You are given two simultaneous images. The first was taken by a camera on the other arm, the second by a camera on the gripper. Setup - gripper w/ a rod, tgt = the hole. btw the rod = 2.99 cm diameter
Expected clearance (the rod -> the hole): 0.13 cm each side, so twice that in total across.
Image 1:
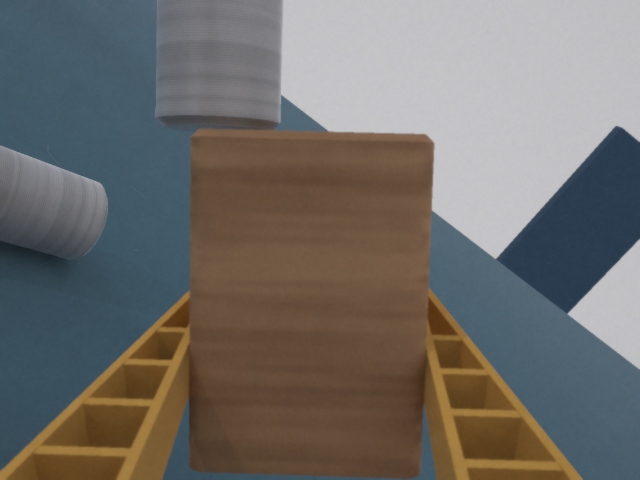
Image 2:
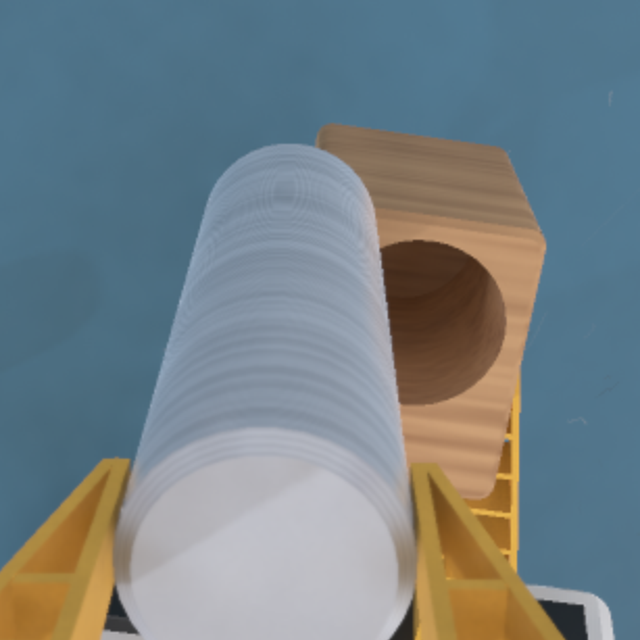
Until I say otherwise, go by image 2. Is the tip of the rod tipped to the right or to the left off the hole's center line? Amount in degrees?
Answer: left, 1°

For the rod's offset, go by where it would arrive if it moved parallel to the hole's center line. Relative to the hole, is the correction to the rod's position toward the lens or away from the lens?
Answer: Away from the lens

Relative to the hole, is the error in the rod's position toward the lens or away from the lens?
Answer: Toward the lens

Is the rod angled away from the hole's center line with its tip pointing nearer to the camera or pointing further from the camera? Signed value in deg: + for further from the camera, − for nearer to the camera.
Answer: 1

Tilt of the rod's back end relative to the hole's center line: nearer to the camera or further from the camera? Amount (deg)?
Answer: nearer, 1°
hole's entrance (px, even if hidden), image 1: (320, 140)
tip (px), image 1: (218, 129)
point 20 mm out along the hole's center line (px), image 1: (322, 47)
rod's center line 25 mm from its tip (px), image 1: (220, 25)
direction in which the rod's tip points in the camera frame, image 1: [-0.03, 1.00, 0.08]
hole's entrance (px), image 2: (417, 324)
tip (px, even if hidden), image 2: (290, 224)
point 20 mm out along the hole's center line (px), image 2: (423, 368)
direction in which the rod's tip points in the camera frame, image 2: [0.01, -0.39, 0.92]
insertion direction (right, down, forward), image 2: [0.02, -0.40, 0.92]
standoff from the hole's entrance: 2.7 mm
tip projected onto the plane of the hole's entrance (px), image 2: (290, 220)
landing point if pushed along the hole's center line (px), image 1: (218, 141)

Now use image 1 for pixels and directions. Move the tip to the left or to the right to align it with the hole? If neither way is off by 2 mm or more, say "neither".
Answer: right

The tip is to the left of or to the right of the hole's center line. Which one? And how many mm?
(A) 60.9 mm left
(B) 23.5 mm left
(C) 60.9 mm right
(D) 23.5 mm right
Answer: B
